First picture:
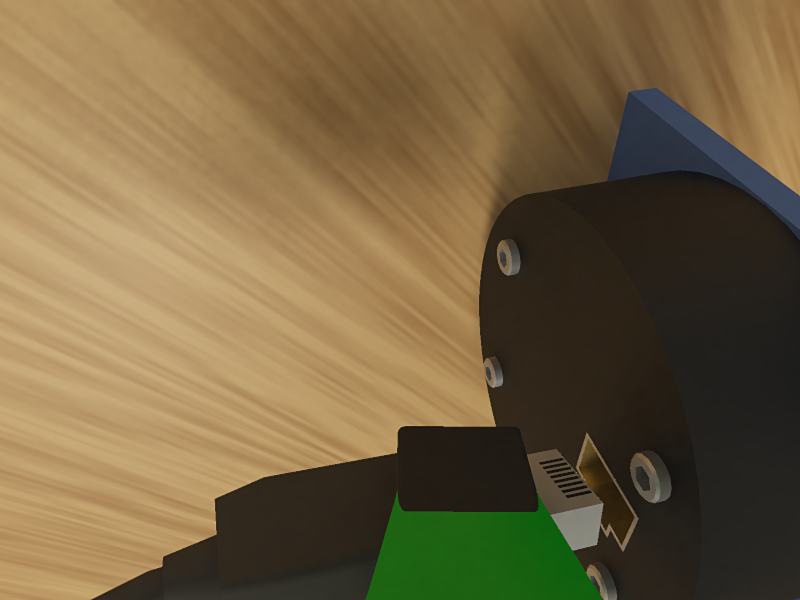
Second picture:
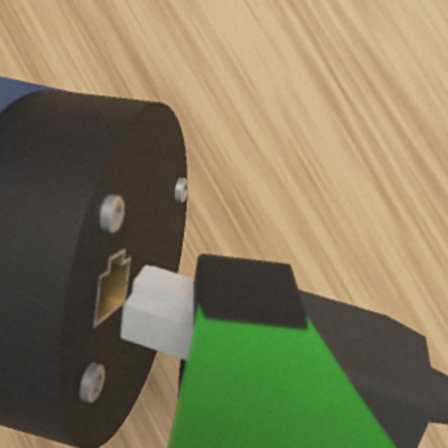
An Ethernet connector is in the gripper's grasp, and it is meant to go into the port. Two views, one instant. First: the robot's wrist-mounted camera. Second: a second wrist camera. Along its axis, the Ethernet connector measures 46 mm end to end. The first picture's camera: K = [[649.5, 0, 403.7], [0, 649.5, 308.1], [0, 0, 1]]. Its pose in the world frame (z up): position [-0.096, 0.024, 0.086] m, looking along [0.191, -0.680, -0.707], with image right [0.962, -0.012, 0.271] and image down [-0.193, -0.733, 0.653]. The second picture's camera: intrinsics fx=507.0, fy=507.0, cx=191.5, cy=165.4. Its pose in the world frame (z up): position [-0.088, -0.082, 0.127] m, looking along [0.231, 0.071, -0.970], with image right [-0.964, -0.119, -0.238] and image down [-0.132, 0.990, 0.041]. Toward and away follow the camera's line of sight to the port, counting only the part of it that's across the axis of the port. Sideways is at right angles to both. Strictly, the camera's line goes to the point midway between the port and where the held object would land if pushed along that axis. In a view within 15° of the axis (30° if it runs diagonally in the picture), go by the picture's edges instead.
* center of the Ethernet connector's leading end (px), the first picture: (577, 494)
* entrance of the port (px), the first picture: (604, 490)
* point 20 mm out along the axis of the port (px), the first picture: (464, 528)
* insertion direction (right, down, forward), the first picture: [0.96, -0.19, 0.20]
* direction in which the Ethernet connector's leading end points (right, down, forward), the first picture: [0.96, -0.12, 0.27]
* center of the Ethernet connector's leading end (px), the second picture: (135, 299)
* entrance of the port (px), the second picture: (113, 289)
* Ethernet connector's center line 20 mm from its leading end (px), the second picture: (251, 337)
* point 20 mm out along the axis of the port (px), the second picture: (228, 314)
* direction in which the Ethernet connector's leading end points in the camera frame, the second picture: [-0.94, -0.24, 0.23]
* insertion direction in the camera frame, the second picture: [-0.96, -0.14, 0.23]
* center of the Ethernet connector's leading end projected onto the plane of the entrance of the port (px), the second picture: (112, 294)
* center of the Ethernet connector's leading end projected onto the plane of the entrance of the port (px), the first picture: (605, 486)

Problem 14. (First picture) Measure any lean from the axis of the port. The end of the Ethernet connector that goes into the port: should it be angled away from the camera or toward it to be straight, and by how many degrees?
Toward the camera, 5°

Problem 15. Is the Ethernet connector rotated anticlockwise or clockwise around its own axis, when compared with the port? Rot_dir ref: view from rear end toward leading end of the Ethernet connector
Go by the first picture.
anticlockwise

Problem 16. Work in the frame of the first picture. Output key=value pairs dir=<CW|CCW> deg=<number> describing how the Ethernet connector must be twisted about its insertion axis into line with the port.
dir=CW deg=18

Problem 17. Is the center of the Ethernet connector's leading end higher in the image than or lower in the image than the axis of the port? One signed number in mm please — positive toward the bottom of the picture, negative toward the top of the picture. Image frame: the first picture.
-0.4

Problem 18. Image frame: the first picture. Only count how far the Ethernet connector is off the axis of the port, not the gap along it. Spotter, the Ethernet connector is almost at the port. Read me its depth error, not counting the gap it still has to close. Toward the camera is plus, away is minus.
+0.8 mm

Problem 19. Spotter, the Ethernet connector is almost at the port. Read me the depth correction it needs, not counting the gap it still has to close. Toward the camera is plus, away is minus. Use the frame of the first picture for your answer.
-0.8 mm

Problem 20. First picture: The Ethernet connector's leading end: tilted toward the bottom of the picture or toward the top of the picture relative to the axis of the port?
down

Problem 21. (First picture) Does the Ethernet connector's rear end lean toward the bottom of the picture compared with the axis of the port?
no

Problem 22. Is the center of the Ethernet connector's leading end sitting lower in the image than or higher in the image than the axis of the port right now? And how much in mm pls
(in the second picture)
0.8 mm lower

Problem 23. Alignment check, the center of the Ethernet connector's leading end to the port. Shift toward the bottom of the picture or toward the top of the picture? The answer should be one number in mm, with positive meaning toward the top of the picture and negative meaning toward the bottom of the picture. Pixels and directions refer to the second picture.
0.8

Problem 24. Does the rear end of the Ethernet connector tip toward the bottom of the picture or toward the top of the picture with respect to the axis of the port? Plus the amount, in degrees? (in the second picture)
5 deg down

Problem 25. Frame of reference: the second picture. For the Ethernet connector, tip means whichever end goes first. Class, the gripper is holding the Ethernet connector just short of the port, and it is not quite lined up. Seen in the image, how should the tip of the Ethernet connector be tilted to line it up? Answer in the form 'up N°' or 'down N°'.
down 5°
